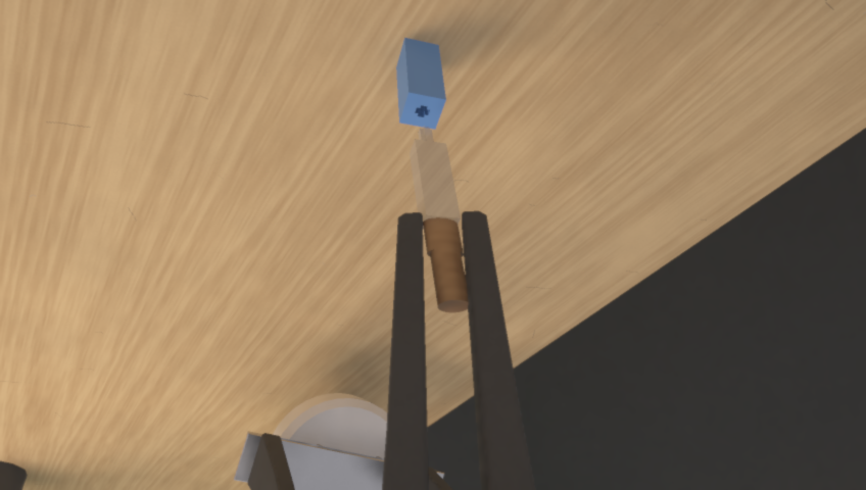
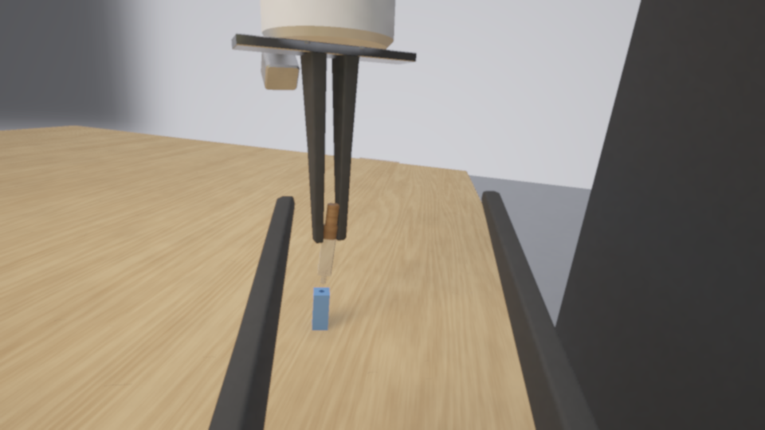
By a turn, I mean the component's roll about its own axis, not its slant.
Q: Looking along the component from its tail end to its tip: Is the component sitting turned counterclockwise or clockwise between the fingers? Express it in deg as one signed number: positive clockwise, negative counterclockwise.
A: 17
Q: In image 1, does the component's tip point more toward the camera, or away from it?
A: away
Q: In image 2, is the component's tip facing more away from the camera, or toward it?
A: away
